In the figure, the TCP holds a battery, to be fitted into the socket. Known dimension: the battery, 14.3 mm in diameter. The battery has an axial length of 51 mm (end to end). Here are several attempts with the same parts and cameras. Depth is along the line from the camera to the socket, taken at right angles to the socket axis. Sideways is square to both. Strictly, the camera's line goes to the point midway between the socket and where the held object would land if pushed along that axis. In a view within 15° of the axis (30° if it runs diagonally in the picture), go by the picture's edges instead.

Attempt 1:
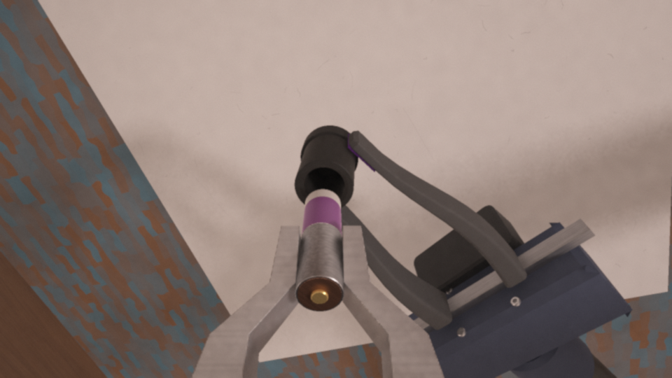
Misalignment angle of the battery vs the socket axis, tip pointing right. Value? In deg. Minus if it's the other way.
-4

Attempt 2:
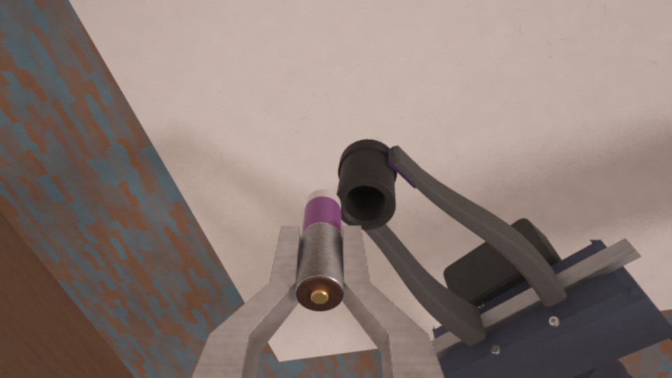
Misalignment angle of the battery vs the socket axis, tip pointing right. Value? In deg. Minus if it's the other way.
-6

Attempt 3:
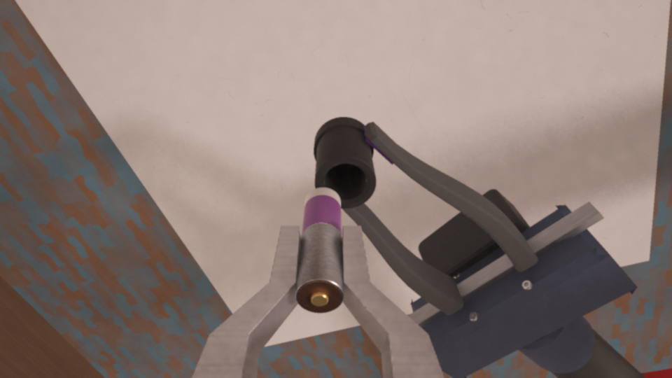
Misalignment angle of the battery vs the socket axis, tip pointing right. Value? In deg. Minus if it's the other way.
0

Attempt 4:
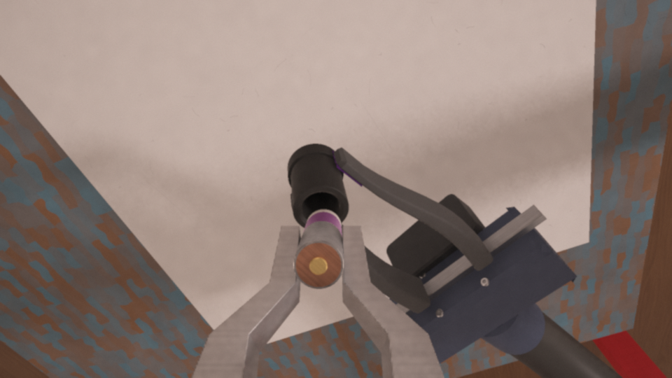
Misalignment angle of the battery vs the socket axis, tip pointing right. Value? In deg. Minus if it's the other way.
+4

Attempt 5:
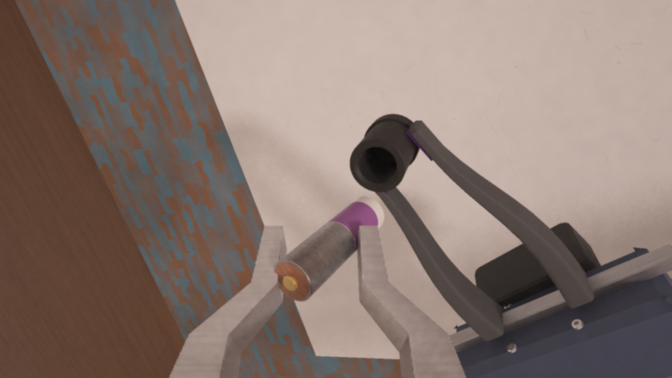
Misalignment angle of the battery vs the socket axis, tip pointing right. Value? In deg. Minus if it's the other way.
+11

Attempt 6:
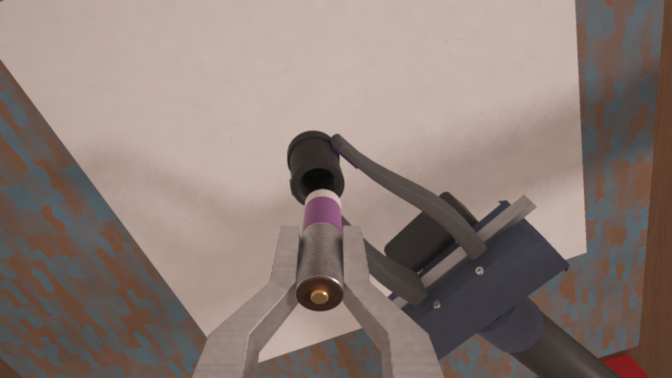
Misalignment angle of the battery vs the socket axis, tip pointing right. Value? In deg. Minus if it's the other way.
+7

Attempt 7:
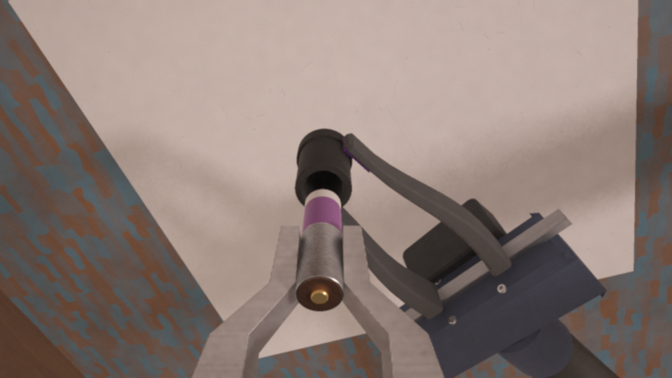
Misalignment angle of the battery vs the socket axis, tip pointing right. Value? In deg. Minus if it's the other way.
0

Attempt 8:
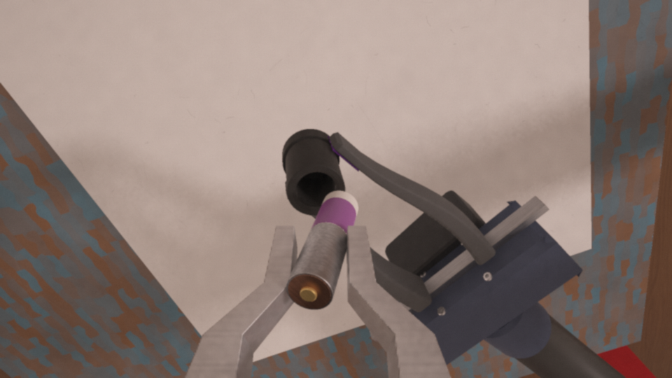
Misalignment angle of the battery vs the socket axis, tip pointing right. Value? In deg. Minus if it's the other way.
+18
